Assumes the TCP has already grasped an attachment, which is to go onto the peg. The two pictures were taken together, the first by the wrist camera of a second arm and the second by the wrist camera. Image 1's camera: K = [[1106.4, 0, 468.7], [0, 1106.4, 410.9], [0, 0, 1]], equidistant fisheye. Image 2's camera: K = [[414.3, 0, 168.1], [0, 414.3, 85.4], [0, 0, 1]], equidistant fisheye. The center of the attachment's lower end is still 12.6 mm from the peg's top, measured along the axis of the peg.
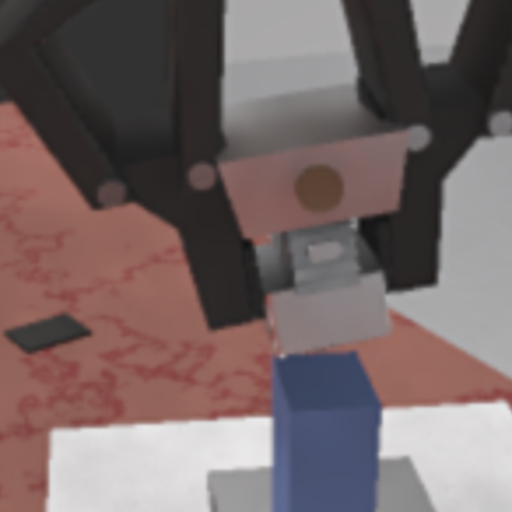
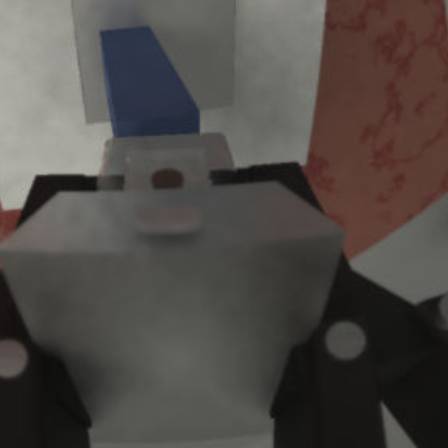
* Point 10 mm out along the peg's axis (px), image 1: (327, 333)
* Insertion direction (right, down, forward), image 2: [-0.20, -0.41, 0.89]
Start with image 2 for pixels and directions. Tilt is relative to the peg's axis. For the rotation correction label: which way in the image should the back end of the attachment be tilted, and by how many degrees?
Right, 9°
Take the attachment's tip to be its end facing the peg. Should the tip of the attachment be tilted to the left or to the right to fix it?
The tip should be tilted to the left.
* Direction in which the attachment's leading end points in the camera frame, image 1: [0.08, 0.88, 0.47]
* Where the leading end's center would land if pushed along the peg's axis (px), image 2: (156, 160)
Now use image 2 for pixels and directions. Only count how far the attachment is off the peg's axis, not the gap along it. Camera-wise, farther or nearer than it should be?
Nearer
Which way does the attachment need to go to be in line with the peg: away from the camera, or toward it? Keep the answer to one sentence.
It needs to go away from the camera.
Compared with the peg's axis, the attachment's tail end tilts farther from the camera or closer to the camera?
Closer
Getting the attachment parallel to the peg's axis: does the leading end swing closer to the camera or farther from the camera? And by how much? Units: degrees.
5° closer
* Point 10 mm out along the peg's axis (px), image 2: (170, 191)
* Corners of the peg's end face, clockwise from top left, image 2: (116, 122), (200, 111), (199, 198), (126, 209)
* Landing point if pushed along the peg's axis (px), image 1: (319, 377)
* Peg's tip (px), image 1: (325, 379)
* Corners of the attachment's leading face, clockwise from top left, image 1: (257, 305), (361, 284), (393, 334), (276, 359)
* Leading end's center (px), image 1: (321, 319)
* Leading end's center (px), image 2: (168, 197)
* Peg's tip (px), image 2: (161, 163)
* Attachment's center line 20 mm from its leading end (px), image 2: (172, 273)
